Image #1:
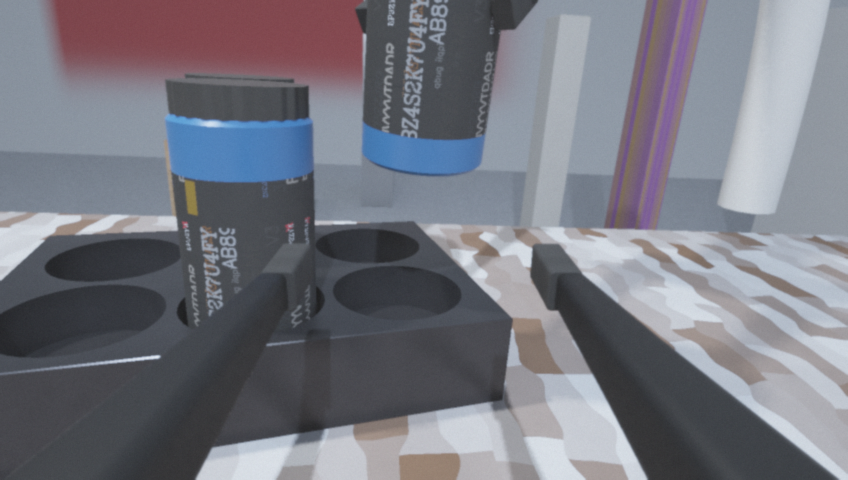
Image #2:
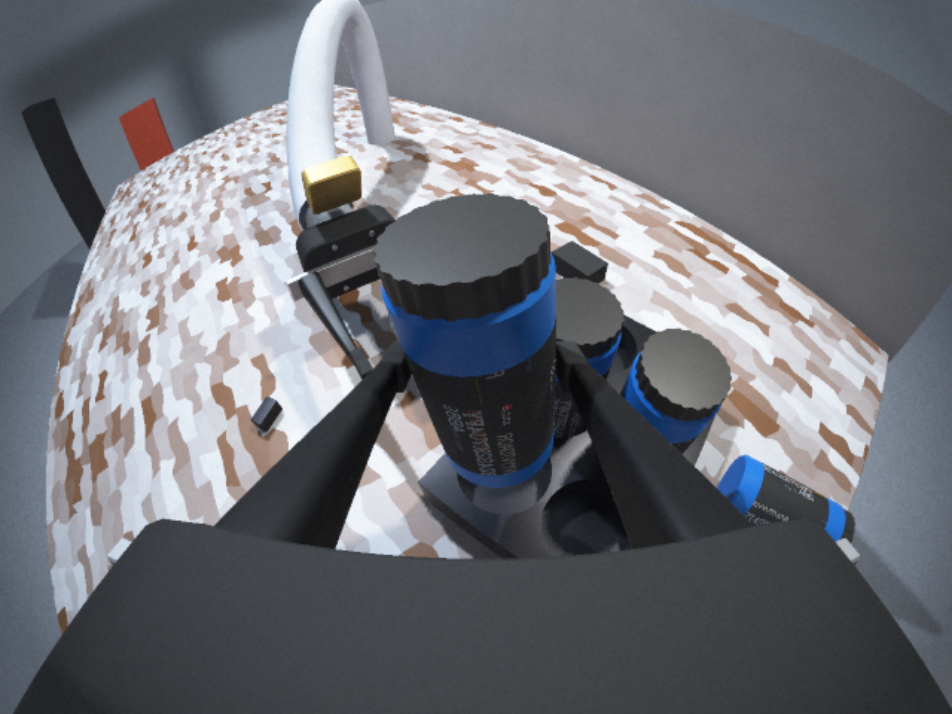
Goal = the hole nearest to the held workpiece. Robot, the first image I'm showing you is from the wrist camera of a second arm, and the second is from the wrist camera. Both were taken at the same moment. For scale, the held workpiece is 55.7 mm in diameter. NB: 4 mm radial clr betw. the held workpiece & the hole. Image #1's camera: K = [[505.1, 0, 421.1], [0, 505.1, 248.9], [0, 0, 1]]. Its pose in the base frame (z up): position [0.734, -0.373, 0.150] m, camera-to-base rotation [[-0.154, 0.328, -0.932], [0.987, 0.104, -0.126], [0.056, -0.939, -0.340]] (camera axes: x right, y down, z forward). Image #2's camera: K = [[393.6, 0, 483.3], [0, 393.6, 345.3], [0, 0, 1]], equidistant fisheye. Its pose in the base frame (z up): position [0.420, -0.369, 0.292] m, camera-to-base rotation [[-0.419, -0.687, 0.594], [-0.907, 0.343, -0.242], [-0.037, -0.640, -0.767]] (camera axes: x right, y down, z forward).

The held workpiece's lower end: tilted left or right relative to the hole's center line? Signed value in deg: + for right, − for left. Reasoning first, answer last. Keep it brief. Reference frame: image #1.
Lower end at (421, 158)
50 mm back along its center line: (432, 43)
If it were straight, that would be at (428, 43)
The difference has a component of 4.0 px right
At about 2.34 px/mm, that's 4.0 / 2.34 = 1.7 mm
Its upper end leans asin(1.7 / 50) = 2° that way, so its lower end points left
=> -2

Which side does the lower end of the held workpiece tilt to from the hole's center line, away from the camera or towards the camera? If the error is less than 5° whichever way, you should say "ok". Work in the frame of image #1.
Away

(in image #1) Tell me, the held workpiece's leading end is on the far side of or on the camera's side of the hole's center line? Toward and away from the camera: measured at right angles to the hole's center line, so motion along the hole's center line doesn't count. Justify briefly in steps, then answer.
Image #1: lower end at (421, 158), hole at (397, 289)
Image #2: lower end at (498, 439), hole at (504, 469)
Let g be the gap along the axis, d the offset away from image #1's camera, and s the offset to the right in image #1
s ≈ 8.3 mm
In image #1 it looks 61.1 mm out along the axis: 0.91 g + 0.42 d - 0.01 s = 61.1
In image #2 it looks 15.1 mm out along the axis: 0.37 g - 0.74 d - 0.56 s = 15.1
Solving: g = 64.6 mm, d = 5.6 mm
=> Far side

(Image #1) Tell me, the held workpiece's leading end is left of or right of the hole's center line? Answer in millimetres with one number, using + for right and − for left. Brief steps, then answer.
Lower end at (421, 158), hole at (397, 289)
Gap along the axis ≈ 64.6 mm
Pushed straight in, it lands at (414, 285)
Its miss has a component of 16.5 px right
Scale that way ≈ 1.99 px/mm
Offset = 16.5 / 1.99 = 8.3 mm
=> 8.3
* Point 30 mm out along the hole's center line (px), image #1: (400, 232)
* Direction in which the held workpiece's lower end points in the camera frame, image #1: [-0.09, 0.89, 0.44]
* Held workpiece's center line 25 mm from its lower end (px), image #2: (493, 412)
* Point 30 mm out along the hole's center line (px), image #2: (504, 450)
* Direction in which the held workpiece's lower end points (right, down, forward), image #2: [0.13, 0.69, 0.71]
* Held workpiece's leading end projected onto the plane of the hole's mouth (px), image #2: (499, 482)

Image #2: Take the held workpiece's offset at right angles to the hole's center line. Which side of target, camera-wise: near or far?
Near.

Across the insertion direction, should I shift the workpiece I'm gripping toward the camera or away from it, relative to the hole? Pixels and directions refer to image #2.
I should shift it away from the camera.
